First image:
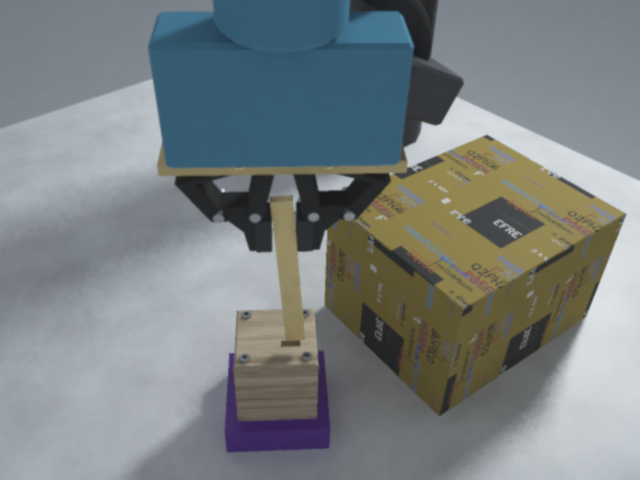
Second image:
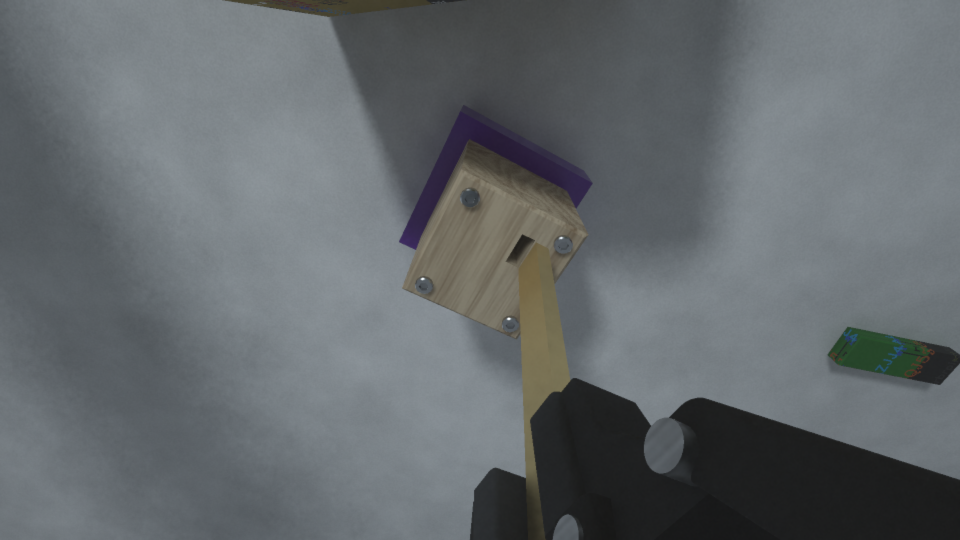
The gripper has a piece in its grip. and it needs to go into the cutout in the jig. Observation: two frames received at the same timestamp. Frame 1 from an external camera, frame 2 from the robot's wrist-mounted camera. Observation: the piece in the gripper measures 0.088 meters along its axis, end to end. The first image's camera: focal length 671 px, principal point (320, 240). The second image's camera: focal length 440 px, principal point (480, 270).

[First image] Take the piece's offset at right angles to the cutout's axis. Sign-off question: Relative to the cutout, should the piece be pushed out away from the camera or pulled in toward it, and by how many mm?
Out away from the camera, 2.4 mm
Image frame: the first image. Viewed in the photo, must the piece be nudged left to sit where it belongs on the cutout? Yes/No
Yes
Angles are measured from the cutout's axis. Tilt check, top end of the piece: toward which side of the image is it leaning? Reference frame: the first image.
Left
